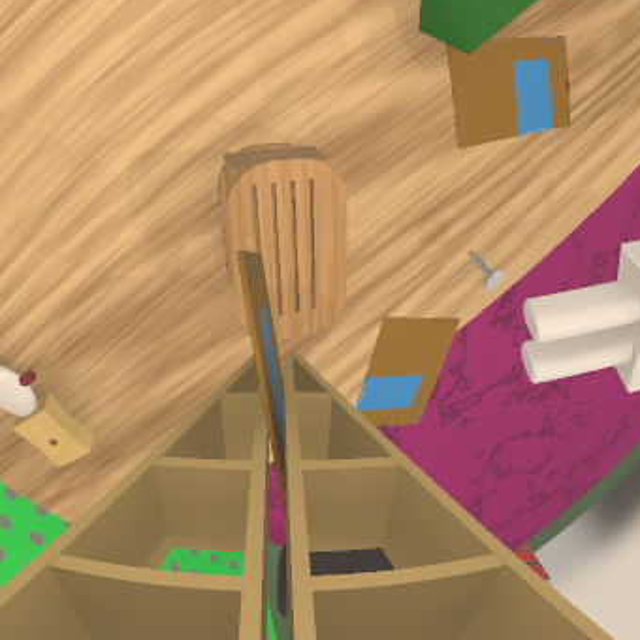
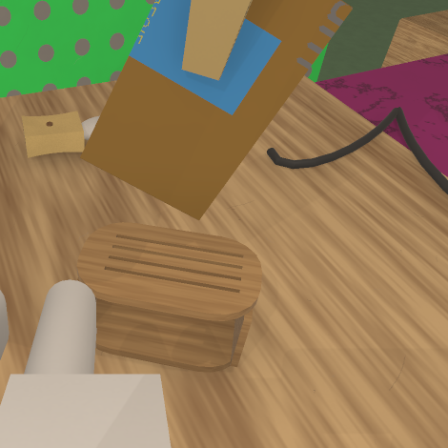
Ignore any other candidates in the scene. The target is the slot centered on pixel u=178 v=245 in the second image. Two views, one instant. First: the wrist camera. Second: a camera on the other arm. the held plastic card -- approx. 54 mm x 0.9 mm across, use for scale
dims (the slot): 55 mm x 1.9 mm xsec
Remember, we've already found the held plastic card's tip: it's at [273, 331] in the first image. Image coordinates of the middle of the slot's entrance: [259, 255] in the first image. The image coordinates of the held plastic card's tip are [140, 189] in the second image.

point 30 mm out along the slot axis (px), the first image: [274, 292]
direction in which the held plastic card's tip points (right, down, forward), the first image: [-0.02, -0.03, 1.00]
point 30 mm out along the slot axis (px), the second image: [186, 187]
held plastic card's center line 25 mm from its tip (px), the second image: [172, 136]
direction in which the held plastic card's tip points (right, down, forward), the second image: [-0.44, 0.66, 0.61]
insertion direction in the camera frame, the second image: [0.00, 0.68, 0.73]
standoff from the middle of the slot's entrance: 25.4 mm
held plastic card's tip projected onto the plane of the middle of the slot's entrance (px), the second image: [138, 238]
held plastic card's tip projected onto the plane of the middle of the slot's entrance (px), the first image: [260, 297]
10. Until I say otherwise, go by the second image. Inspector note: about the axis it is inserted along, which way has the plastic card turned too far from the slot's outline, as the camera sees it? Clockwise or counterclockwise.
counterclockwise
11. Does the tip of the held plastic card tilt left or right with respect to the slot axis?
left
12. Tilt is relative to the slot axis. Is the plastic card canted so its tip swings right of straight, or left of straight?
Left
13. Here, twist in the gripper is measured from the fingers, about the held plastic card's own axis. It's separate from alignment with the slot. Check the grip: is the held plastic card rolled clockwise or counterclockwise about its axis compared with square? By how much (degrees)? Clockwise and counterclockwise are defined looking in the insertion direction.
10° counterclockwise
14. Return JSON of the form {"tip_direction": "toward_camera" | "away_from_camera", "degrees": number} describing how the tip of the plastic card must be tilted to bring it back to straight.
{"tip_direction": "away_from_camera", "degrees": 7}
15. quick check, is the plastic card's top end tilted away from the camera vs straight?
yes
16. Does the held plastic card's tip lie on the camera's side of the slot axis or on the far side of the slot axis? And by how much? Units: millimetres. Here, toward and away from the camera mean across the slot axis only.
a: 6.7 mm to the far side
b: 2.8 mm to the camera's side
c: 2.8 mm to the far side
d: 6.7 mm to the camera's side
c
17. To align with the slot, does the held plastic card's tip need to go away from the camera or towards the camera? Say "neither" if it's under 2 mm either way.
towards
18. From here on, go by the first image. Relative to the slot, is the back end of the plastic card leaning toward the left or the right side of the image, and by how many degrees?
Toward the left side, 3 degrees
